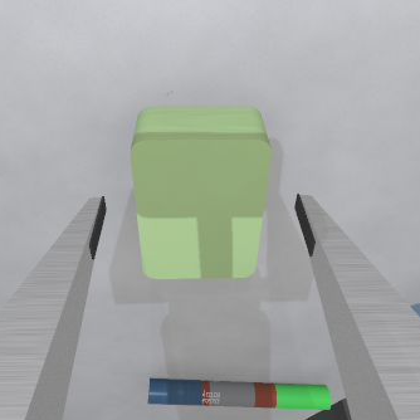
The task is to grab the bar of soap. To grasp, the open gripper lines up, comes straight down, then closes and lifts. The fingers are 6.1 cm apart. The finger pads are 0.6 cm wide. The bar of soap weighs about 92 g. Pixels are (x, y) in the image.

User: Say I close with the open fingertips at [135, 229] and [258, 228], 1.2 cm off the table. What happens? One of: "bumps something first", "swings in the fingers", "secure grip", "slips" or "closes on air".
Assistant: secure grip
